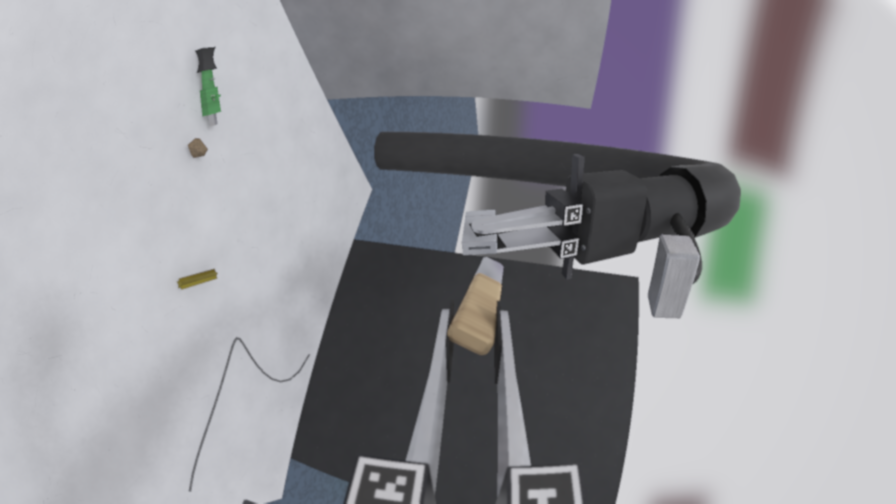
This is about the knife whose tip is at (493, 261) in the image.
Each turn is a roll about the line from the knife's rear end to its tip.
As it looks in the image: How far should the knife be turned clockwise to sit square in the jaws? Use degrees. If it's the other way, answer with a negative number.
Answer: -25

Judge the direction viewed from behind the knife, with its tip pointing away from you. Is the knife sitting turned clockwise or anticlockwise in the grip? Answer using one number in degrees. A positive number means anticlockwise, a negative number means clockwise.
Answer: -25

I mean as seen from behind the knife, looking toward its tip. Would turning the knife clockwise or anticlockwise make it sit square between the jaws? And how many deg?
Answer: 25° anticlockwise
